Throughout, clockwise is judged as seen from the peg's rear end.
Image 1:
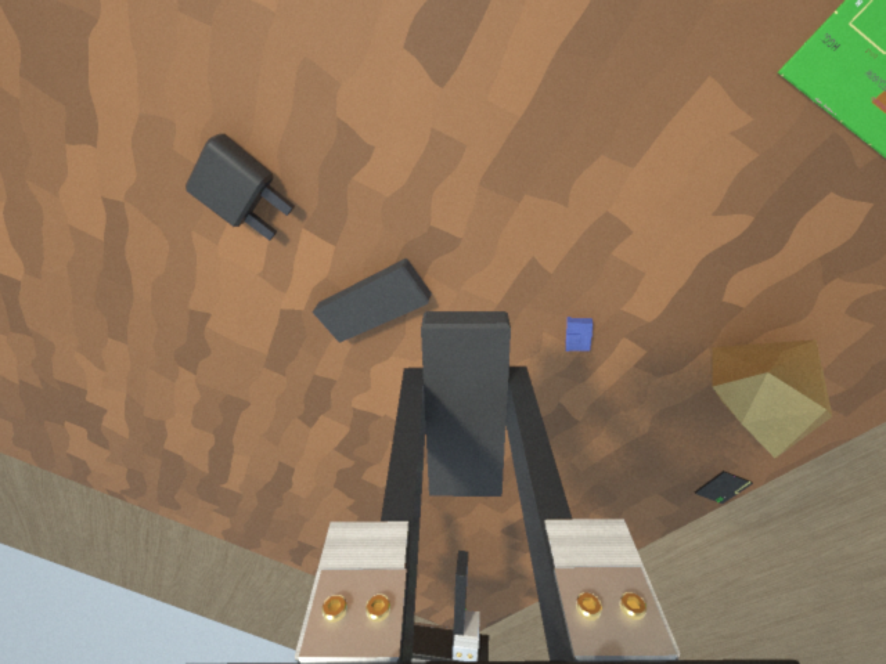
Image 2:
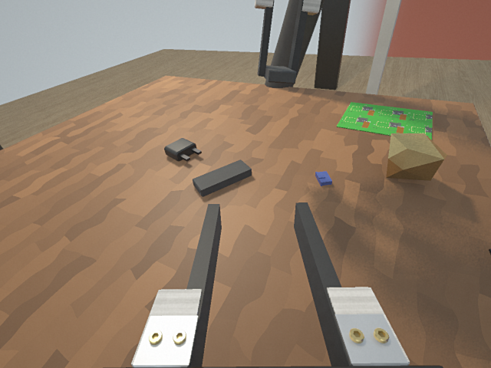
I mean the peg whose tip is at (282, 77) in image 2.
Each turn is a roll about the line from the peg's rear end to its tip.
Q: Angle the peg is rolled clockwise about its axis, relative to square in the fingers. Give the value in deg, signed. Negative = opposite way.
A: +1.9
